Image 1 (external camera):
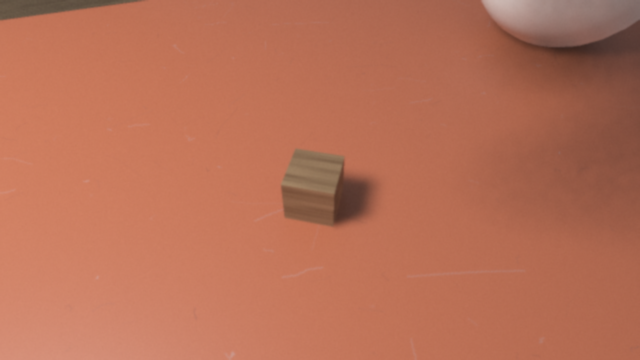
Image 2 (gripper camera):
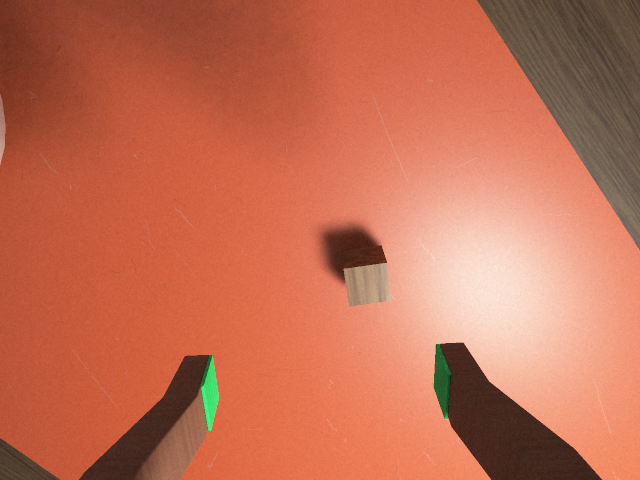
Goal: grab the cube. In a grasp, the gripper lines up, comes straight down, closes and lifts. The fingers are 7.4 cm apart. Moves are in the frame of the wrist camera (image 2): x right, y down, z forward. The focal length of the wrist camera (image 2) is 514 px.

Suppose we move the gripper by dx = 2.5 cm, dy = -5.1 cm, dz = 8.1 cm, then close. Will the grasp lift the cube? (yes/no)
no

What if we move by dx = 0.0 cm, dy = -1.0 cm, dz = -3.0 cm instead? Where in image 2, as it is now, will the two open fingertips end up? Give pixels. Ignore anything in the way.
(194, 369) and (458, 356)

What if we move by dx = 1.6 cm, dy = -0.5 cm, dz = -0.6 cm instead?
(260, 364) and (486, 354)
